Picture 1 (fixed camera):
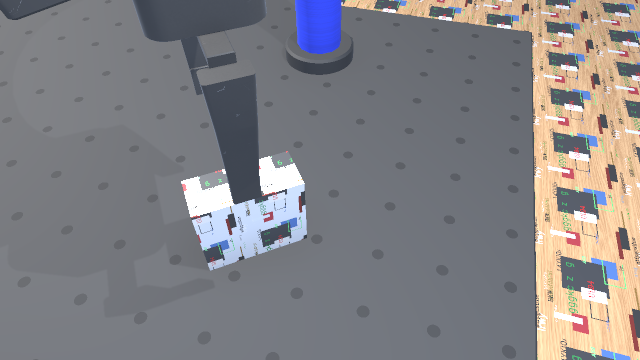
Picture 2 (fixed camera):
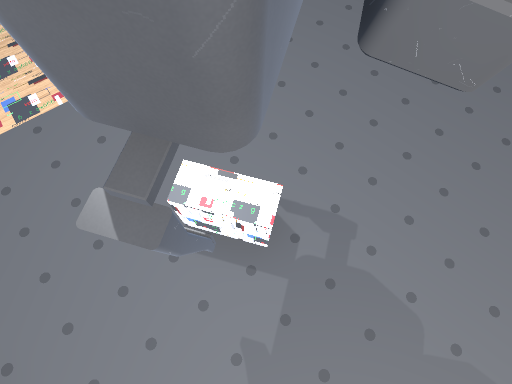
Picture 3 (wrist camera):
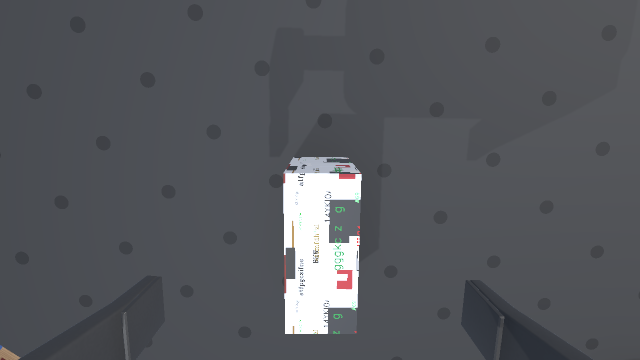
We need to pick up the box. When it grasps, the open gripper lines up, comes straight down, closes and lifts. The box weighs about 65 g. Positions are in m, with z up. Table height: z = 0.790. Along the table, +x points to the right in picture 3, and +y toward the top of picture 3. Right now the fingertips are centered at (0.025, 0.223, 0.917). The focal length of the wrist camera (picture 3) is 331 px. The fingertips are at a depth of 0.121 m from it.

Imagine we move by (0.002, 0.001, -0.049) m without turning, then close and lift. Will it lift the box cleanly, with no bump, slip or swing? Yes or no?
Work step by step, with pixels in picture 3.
Open fingertips: (212, 245) and (425, 248)
Their height above the table: 0.078 m
Way in: clear.
Between the pads: nothing. They close 0.003 m short of it.
Answer: No
